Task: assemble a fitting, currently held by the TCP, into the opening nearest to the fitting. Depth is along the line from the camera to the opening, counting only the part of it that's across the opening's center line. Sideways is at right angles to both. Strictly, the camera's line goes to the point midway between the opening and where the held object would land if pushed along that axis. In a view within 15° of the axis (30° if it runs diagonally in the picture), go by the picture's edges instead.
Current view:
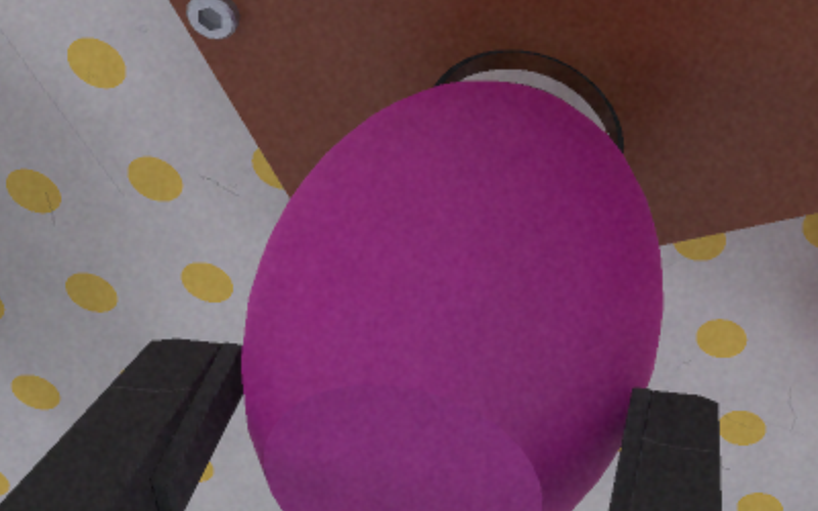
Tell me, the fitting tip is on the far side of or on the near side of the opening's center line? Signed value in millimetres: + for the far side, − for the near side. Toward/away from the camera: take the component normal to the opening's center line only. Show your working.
Tip at (520, 147), opening at (523, 138)
Gap along the axis ≈ 3.7 mm
Pushed straight in, it lands at (525, 132)
Its miss has a component of 6.6 px to the near side
Scale that way ≈ 5.88 px/mm
Offset = 6.6 / 5.88 = 1.1 mm
Final answer: -1.1

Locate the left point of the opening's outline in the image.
(432, 105)

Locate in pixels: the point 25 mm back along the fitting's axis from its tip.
(482, 257)

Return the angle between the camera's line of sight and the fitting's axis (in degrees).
35

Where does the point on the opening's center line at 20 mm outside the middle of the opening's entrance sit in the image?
(494, 223)

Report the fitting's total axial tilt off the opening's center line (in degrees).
0
